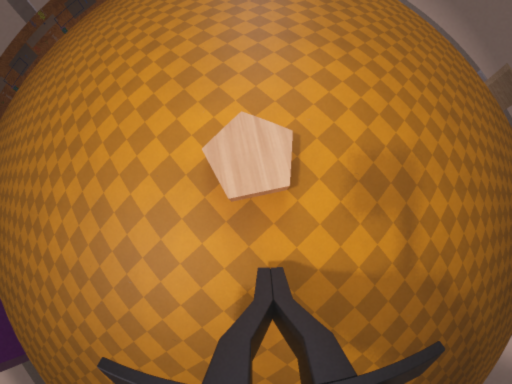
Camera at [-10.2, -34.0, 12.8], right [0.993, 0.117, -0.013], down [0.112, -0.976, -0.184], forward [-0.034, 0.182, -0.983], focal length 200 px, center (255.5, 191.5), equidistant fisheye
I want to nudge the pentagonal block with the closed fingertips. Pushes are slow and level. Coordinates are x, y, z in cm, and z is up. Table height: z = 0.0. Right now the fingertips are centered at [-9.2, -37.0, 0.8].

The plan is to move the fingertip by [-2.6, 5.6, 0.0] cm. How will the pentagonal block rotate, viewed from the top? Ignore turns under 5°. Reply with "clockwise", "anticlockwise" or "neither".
clockwise
